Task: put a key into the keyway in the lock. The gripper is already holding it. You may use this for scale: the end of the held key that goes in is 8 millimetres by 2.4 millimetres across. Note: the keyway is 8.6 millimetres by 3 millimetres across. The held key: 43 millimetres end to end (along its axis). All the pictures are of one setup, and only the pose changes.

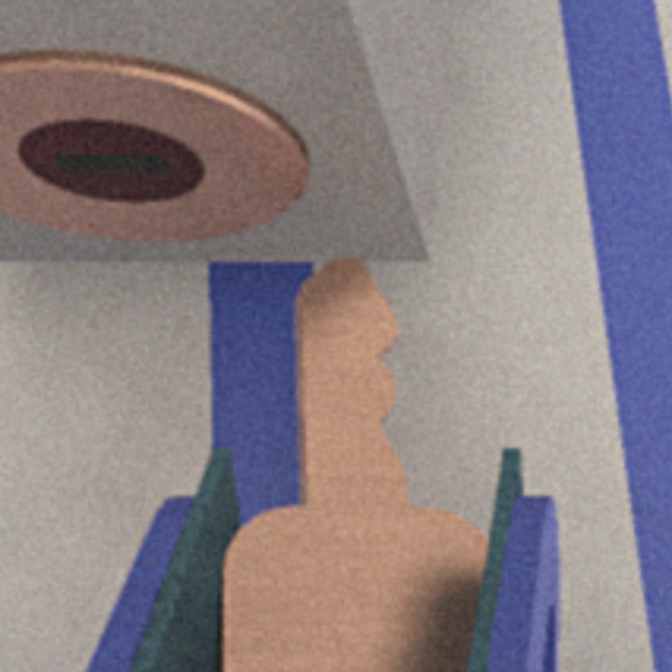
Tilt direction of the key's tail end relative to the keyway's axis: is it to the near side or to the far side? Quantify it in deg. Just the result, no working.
Near side, 8°
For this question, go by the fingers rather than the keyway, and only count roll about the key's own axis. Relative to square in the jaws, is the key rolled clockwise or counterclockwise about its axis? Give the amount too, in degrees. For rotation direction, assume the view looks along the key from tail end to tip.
Clockwise, 22°
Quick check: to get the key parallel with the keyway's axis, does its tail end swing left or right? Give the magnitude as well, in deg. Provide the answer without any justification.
Left, 8°

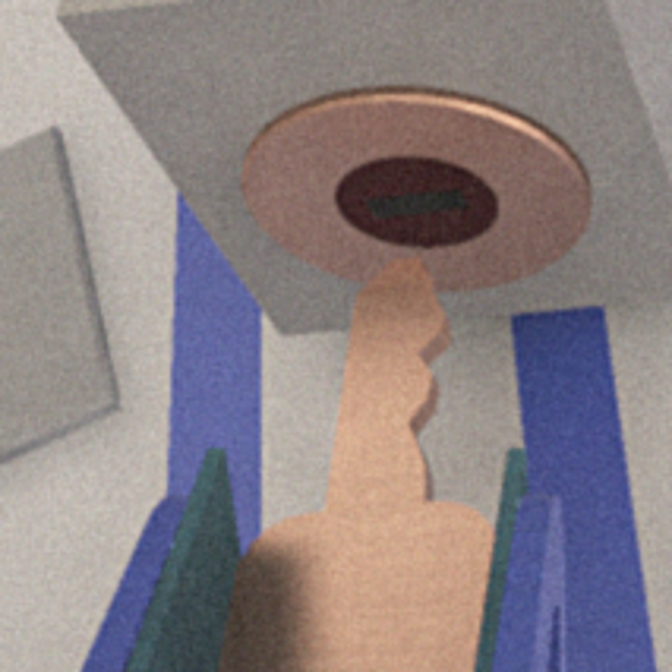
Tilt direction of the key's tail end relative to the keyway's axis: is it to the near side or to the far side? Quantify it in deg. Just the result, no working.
0°
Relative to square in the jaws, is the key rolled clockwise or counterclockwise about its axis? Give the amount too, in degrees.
Counterclockwise, 10°
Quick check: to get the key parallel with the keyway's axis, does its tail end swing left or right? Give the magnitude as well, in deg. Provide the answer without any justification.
0°

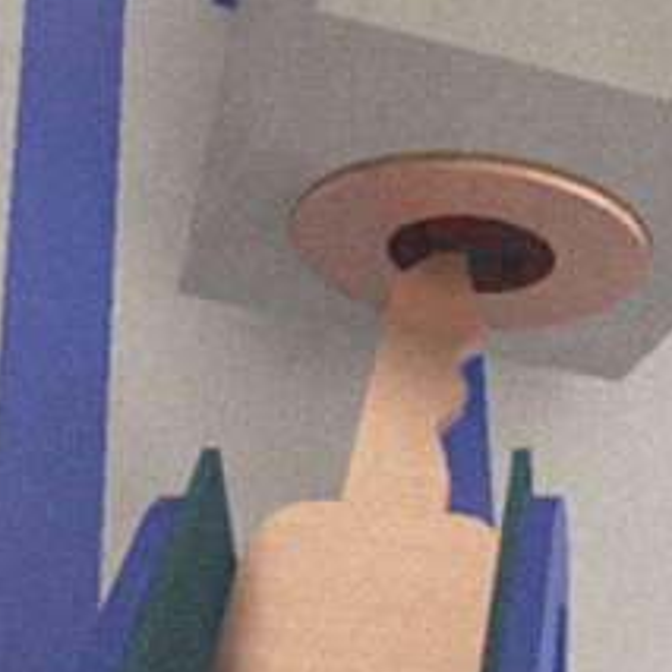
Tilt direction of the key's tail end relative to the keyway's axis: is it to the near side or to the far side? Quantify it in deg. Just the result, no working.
Near side, 1°
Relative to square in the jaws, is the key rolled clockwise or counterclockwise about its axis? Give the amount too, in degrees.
0°
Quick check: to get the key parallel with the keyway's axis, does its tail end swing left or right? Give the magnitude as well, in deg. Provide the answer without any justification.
Right, 5°

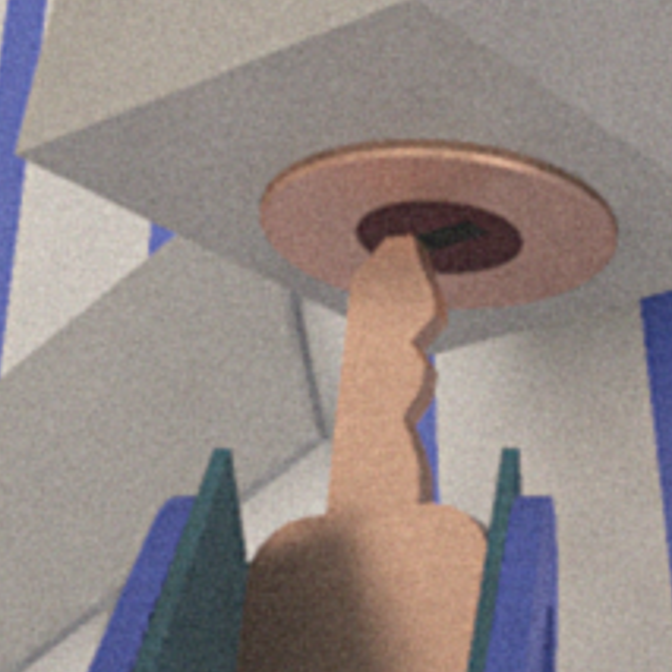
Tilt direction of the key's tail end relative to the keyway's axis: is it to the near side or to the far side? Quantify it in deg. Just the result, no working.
Far side, 3°
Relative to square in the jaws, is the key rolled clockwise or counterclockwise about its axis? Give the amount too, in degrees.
Counterclockwise, 19°
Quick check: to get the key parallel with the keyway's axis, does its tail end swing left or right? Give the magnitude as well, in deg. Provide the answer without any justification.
Left, 1°

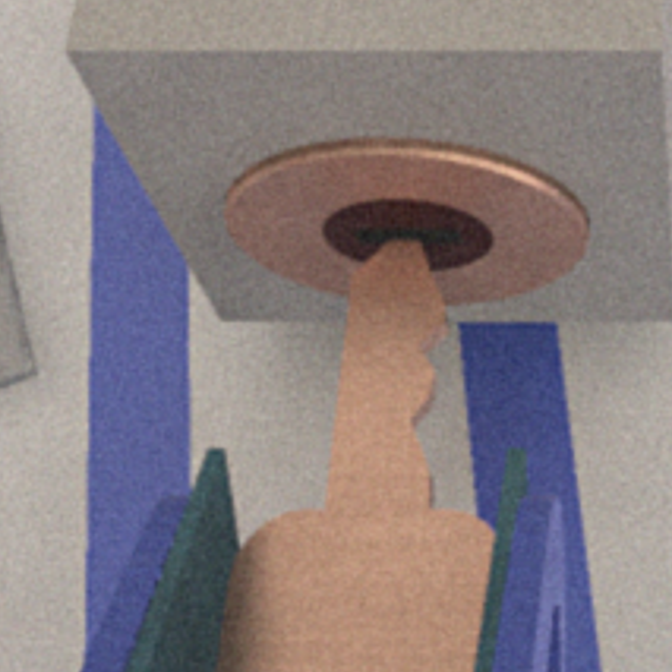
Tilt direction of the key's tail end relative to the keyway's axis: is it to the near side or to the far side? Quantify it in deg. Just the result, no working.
0°
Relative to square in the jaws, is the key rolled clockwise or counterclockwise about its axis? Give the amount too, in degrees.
0°
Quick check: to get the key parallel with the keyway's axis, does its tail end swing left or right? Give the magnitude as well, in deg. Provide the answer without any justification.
0°

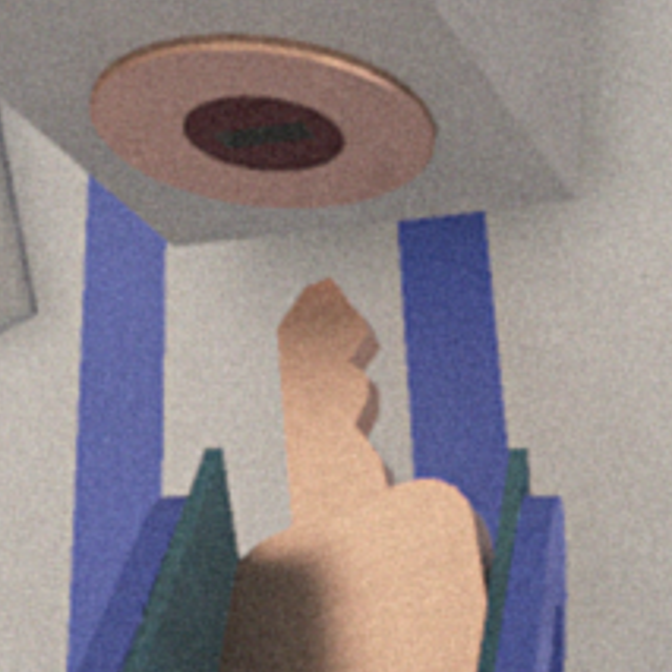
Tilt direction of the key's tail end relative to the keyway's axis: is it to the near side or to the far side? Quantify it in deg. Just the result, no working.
Near side, 16°
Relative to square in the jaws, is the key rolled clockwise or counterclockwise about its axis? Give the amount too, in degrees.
Counterclockwise, 18°
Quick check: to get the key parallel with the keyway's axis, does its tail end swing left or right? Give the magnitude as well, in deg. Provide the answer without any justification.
Left, 10°

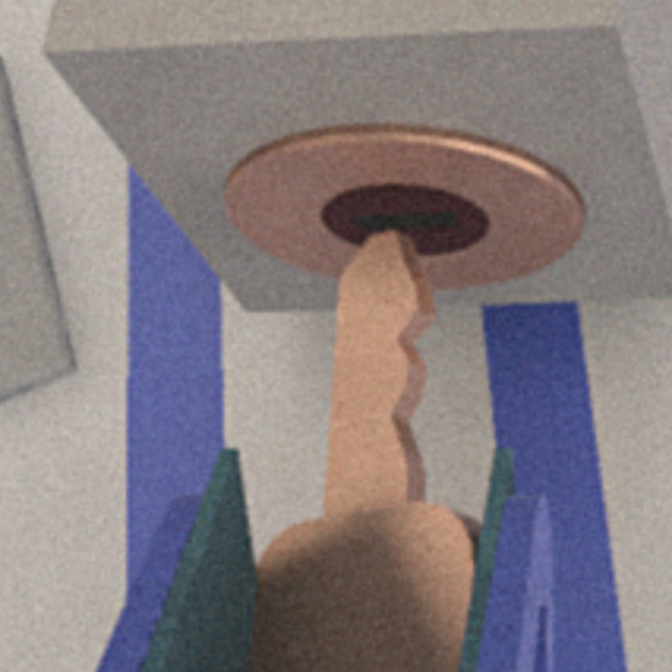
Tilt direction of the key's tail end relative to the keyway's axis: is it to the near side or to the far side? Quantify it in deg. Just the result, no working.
Far side, 4°
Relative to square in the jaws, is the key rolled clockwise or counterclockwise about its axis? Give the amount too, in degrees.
Counterclockwise, 28°
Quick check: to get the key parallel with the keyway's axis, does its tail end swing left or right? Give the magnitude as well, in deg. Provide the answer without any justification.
Left, 2°

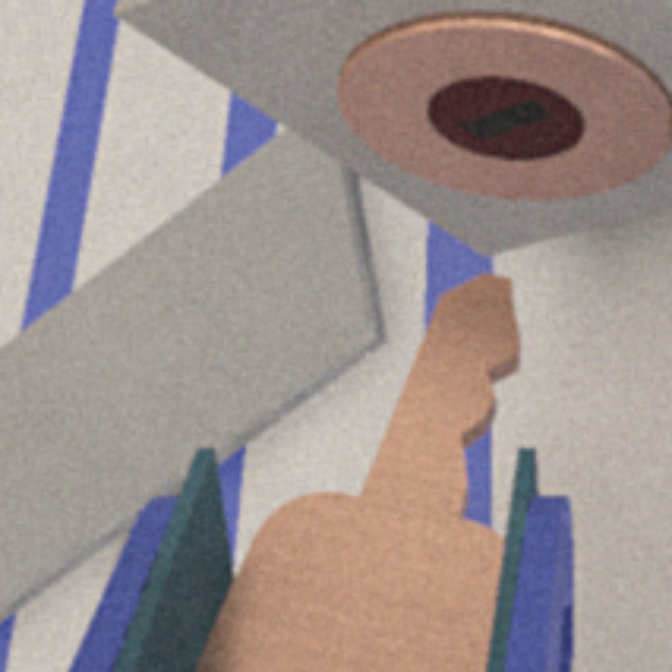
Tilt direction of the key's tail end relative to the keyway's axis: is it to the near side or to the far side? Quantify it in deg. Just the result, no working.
Near side, 7°
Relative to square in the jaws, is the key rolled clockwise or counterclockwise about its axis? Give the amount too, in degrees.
Clockwise, 1°
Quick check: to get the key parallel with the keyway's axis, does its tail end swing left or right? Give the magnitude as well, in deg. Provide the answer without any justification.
Right, 11°
